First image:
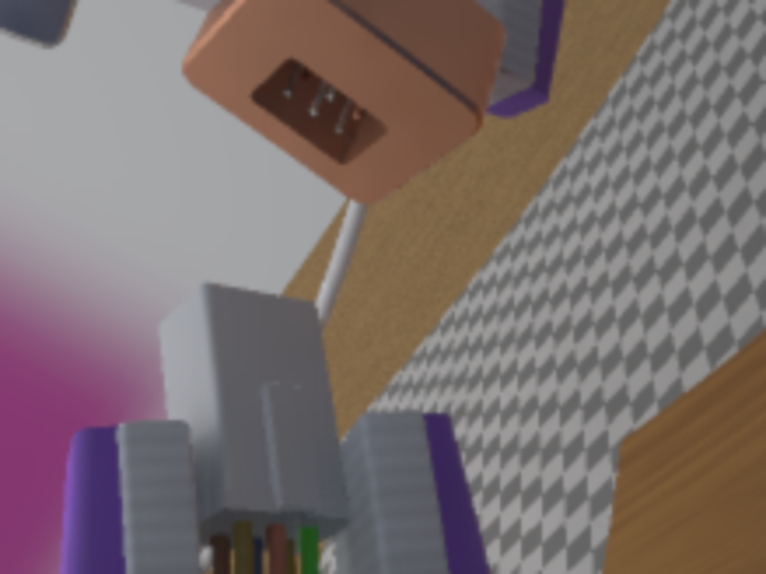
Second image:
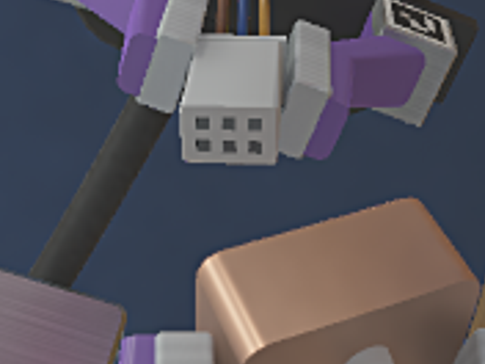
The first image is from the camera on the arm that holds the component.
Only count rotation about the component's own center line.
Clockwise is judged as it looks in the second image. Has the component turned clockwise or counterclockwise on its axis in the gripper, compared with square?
counterclockwise

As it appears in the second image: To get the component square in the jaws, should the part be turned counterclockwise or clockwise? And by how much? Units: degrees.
20° clockwise

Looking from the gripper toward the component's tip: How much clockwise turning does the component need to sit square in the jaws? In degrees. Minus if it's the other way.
-20

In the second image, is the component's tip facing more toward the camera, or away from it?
toward

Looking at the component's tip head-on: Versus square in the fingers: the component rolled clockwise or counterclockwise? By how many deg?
20° counterclockwise
